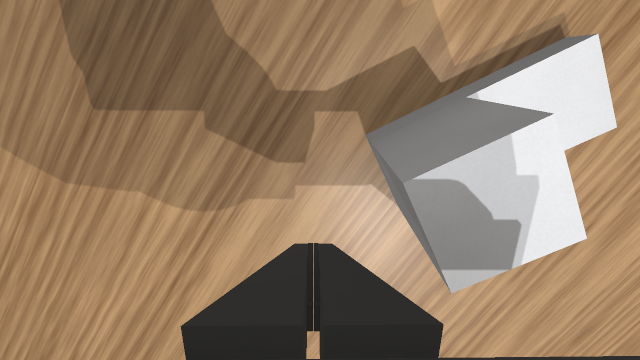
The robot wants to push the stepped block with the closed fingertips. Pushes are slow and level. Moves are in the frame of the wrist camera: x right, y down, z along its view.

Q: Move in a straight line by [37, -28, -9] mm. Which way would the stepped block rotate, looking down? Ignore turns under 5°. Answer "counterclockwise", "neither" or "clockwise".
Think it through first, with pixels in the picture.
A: The push goes from [313, 253] to [438, 165].
In the picture, it goes mostly right.
The center of mass is at [471, 157]. Projected to the push's height, it's at [497, 171].
The push's line passes above the center of mass.
Pushing right, above the center of mass, turns it clockwise.
Answer: clockwise
